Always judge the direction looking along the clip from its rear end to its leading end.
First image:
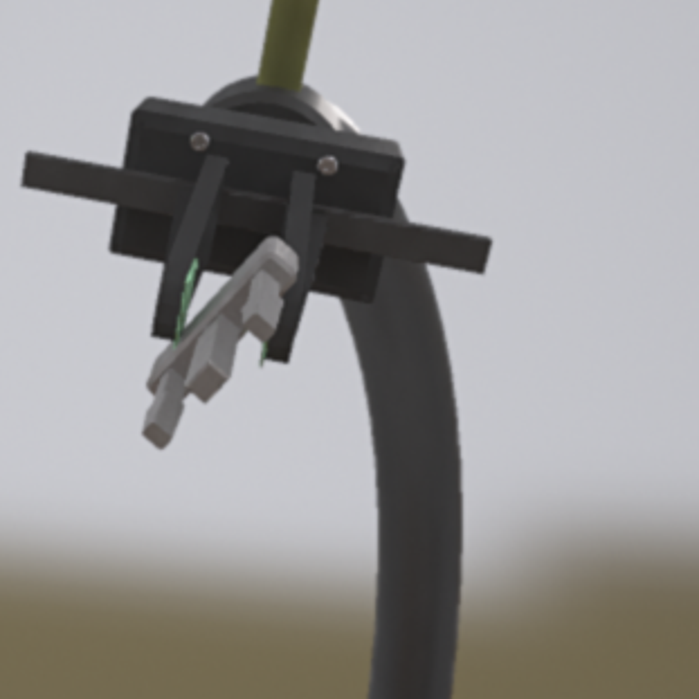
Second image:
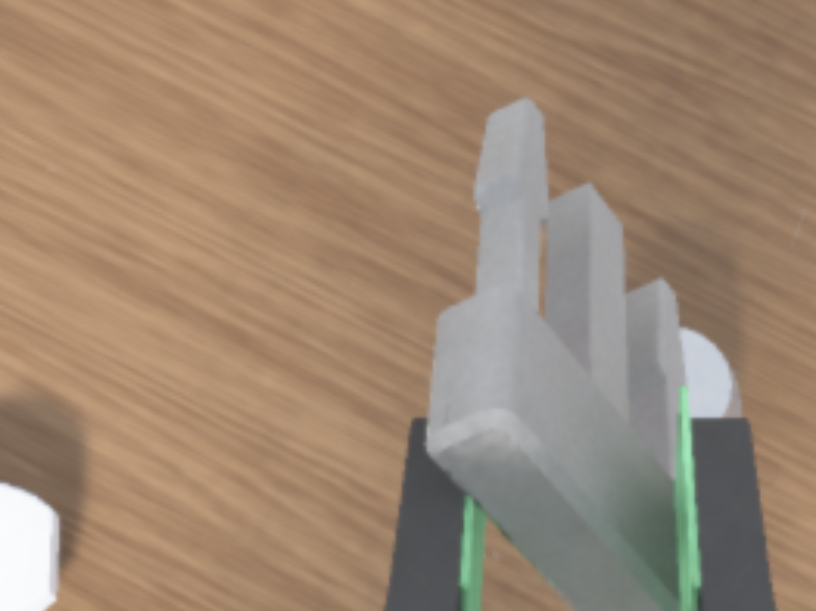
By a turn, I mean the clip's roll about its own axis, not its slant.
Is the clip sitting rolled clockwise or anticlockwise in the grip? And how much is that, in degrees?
31° anticlockwise

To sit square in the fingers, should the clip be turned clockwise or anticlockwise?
clockwise
